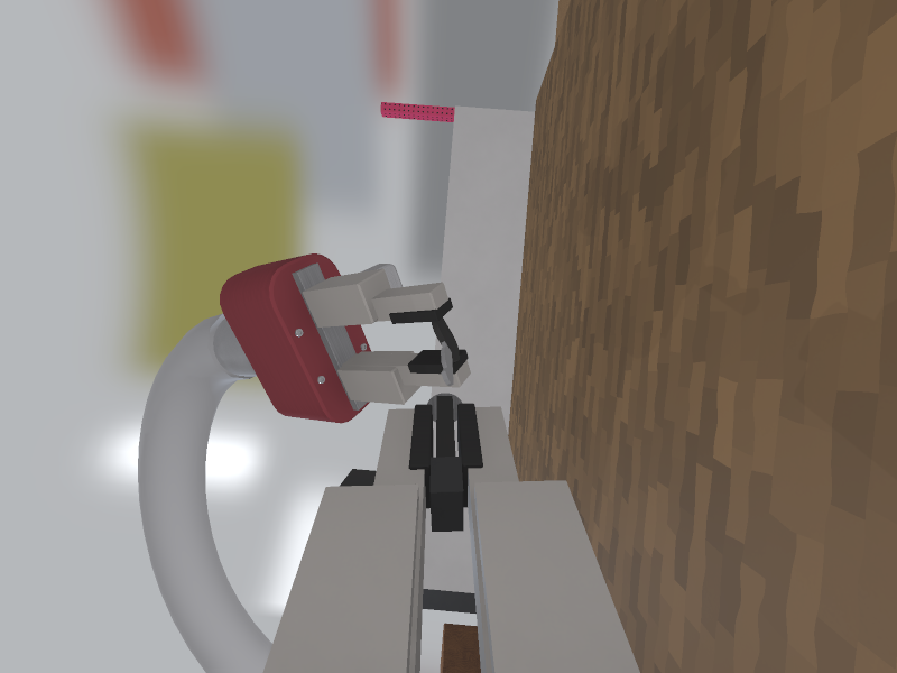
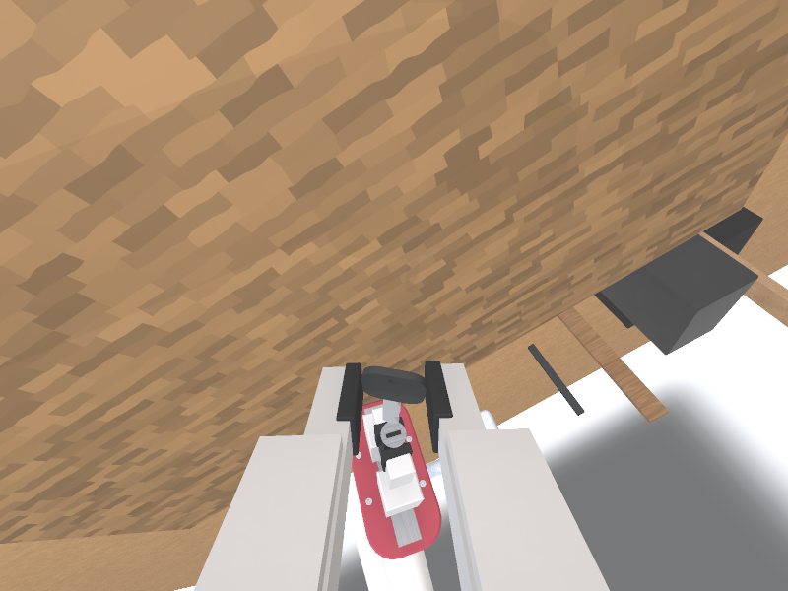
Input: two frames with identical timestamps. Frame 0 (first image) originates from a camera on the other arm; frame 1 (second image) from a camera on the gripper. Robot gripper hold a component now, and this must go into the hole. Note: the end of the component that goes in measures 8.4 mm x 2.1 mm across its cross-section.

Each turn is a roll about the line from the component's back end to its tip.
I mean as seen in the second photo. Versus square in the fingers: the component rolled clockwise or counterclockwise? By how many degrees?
Clockwise, 12°
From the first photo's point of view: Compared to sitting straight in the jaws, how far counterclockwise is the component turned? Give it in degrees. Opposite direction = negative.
12
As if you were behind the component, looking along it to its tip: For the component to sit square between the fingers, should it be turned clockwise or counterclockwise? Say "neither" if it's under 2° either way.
Counterclockwise
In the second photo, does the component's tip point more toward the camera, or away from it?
Away
